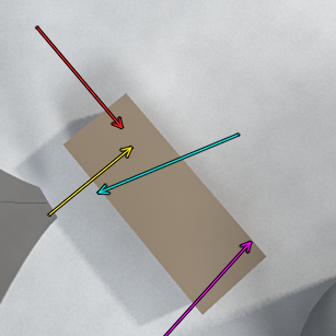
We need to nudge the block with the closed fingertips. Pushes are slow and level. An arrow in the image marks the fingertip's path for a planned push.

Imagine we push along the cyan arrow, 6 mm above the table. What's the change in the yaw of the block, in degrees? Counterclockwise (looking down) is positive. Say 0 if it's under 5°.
36

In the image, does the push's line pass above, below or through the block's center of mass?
Above it

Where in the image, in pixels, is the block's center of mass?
(162, 199)

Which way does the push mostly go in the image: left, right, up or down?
left
